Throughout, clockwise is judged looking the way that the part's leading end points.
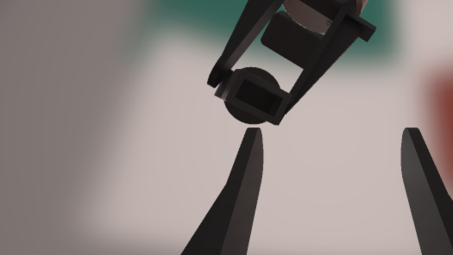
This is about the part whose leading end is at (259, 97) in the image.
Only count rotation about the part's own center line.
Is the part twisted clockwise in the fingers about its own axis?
yes
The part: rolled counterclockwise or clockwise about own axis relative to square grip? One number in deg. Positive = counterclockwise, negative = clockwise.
-4
